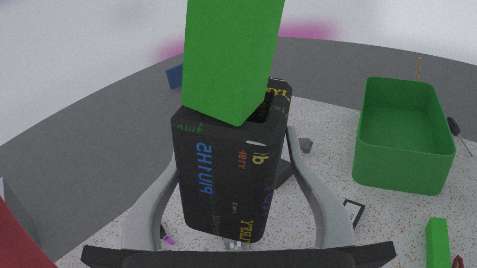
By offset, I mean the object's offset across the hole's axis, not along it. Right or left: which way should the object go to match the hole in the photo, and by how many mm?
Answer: Right, 4.4 mm
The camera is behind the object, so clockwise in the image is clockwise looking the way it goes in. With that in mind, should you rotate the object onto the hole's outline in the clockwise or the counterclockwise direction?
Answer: Rotate it in the counterclockwise direction.
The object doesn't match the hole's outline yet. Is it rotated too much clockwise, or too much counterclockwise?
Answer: It's rotated too much clockwise.
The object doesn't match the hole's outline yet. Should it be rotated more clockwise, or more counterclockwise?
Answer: It should be rotated more counterclockwise.
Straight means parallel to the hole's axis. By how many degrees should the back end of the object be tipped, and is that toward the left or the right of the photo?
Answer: 6°, toward the left.
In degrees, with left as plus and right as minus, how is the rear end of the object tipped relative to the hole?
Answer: -6°
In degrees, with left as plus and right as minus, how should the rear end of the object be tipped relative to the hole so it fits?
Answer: +6°
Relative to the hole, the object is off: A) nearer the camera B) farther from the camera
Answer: A
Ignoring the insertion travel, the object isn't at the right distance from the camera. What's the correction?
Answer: Move it farther from the camera.
